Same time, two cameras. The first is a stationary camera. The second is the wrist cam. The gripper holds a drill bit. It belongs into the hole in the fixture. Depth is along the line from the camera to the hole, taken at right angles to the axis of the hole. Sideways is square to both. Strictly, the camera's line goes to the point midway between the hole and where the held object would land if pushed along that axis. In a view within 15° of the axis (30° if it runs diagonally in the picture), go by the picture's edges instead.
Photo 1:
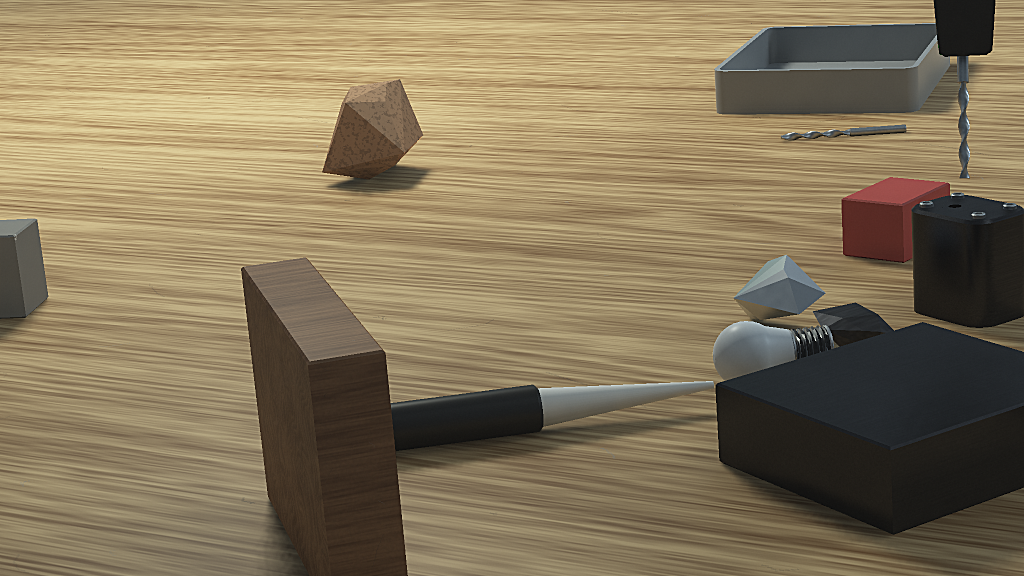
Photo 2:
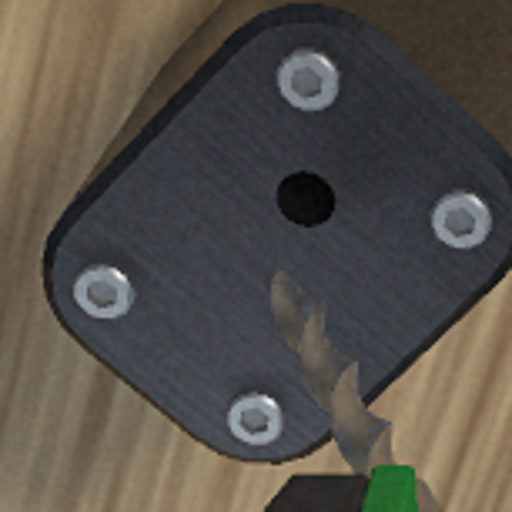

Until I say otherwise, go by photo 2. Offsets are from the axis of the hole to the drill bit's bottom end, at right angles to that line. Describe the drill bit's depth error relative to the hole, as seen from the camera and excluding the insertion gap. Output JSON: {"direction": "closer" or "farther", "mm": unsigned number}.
{"direction": "farther", "mm": 2.9}

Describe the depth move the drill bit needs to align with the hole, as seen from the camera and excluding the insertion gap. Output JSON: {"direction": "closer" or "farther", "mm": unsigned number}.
{"direction": "closer", "mm": 2.9}

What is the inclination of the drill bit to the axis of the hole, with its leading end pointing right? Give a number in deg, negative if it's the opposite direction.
-19

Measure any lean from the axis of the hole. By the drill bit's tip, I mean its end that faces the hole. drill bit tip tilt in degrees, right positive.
-19

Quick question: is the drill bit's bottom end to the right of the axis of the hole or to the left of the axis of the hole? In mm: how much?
right, 1.4 mm

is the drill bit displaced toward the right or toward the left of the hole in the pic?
toward the right

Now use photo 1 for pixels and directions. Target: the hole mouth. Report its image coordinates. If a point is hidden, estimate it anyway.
(954, 206)

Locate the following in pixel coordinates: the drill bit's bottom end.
(964, 178)

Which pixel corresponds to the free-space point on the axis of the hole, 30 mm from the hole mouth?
(952, 112)

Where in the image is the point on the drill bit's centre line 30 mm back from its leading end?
(963, 83)

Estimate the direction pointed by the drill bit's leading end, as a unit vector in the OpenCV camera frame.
[0.00, 1.00, -0.08]

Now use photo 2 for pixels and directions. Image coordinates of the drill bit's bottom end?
(289, 292)

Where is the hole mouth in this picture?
(305, 199)

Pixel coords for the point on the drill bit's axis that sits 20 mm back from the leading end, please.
(358, 422)

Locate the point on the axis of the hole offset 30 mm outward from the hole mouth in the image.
(224, 387)

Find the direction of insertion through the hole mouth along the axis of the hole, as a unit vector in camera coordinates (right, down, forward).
[0.00, -0.49, 0.87]

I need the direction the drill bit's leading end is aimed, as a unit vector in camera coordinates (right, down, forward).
[-0.36, -0.47, 0.81]

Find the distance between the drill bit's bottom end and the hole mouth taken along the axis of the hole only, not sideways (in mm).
8.9 mm

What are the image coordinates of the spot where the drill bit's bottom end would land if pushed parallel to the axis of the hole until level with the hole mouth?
(309, 242)

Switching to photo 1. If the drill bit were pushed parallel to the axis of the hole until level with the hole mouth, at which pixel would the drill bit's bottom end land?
(965, 205)

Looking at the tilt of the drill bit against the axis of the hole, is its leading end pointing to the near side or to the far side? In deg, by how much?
near side, 21 degrees

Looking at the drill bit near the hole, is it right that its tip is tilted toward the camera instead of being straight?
Yes
